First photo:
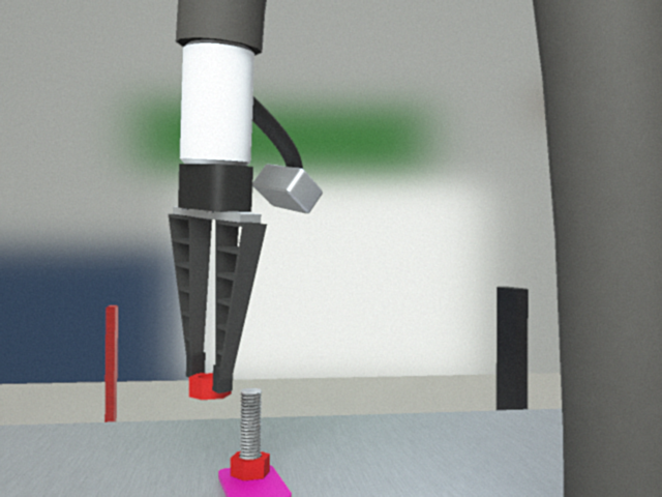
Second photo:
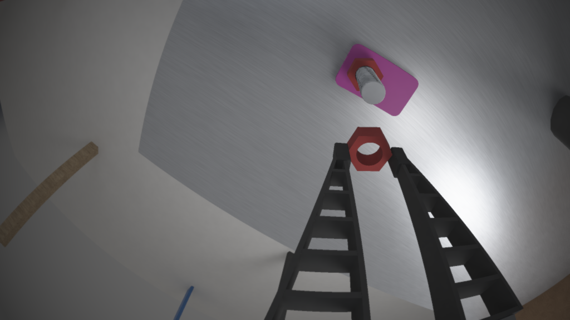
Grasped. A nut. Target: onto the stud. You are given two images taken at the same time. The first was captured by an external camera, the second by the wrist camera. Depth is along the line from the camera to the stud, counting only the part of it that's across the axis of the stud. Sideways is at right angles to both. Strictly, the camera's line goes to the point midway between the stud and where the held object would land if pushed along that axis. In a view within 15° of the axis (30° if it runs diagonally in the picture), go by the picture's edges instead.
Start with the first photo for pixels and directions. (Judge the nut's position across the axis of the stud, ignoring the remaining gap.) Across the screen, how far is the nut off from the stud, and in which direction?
28.8 mm to the left

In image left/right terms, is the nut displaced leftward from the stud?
Yes

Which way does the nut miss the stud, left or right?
left

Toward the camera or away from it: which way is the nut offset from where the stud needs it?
Toward

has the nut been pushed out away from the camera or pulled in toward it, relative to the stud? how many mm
pulled in toward the camera, 20.5 mm
